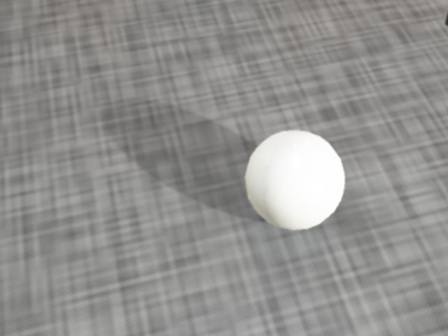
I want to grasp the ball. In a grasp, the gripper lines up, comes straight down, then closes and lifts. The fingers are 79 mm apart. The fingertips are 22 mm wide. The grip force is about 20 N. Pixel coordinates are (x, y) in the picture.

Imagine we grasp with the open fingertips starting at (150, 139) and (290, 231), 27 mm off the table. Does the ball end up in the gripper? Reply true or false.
false
